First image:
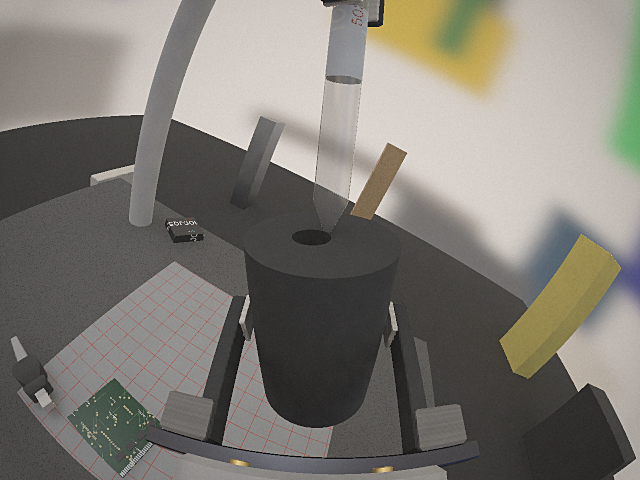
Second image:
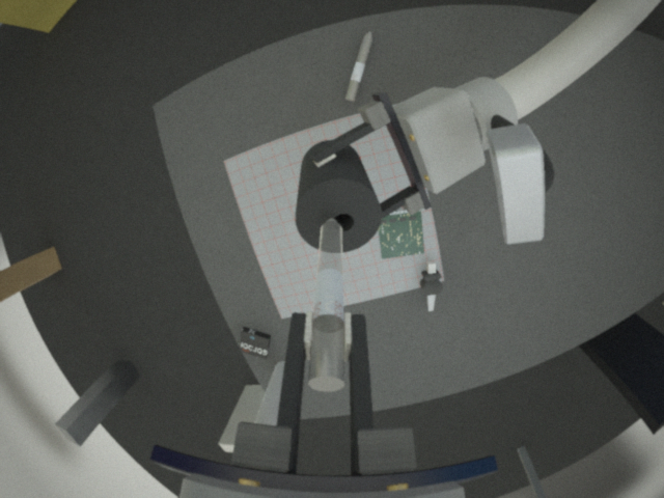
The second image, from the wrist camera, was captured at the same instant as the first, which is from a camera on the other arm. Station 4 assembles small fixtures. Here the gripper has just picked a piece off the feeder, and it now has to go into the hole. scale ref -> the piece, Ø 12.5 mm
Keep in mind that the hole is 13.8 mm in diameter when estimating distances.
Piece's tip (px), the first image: x=327, y=230
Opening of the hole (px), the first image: x=311, y=236
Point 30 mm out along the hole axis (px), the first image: x=314, y=149
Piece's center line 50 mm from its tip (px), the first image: x=342, y=91
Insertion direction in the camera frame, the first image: [-0.04, 0.91, 0.41]
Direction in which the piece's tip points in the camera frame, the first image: [-0.10, 0.93, 0.37]
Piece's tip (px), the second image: x=331, y=220
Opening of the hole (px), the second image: x=343, y=222
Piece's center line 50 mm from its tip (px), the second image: x=329, y=272
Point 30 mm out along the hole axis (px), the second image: x=348, y=251
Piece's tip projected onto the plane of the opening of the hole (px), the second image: x=331, y=220
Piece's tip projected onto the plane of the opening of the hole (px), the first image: x=327, y=231

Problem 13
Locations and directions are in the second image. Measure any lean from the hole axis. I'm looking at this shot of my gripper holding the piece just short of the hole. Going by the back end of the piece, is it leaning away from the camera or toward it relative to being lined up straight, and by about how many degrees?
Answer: Toward the camera, 2°

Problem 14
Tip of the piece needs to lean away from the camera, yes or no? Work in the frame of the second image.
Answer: No

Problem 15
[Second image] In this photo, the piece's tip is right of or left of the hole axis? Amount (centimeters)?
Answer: Left, 0.72 cm

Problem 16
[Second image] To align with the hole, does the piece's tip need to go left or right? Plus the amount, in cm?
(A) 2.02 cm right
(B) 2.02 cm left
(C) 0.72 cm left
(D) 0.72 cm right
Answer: D

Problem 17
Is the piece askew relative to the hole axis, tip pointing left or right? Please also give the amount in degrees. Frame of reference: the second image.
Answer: Right, 4°

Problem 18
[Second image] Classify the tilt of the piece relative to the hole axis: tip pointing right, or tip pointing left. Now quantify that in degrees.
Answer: Right, 4°

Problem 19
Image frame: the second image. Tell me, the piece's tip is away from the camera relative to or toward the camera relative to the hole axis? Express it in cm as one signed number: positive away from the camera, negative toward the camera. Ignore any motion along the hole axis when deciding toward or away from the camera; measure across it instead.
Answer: -0.31

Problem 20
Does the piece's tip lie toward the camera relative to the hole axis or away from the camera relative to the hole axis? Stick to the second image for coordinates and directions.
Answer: Toward
